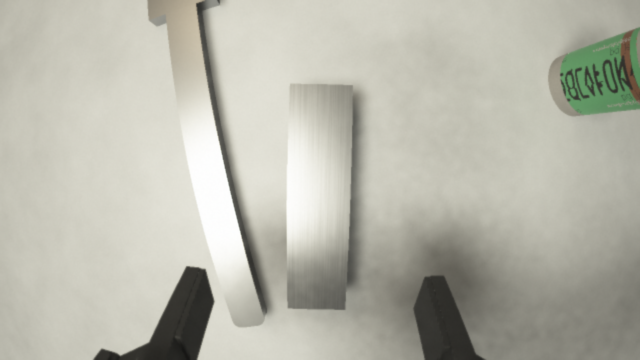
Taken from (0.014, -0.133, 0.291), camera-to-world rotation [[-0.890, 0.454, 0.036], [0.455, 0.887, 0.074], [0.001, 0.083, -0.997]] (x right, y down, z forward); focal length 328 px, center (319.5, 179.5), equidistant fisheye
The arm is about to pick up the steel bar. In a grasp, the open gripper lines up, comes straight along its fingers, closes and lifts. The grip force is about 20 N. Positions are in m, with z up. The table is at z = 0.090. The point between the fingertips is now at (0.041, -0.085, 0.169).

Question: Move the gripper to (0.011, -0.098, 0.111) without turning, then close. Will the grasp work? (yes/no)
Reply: yes

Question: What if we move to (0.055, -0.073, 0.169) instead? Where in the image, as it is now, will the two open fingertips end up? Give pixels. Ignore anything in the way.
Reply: (198, 319) and (397, 329)

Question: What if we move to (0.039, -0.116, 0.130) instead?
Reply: (209, 203) and (376, 210)

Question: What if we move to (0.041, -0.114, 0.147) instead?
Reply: (195, 213) and (380, 221)

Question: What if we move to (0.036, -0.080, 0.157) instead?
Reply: (232, 281) and (423, 286)

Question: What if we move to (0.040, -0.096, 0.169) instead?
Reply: (198, 261) and (409, 270)

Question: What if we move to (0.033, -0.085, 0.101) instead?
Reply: (255, 237) and (397, 242)
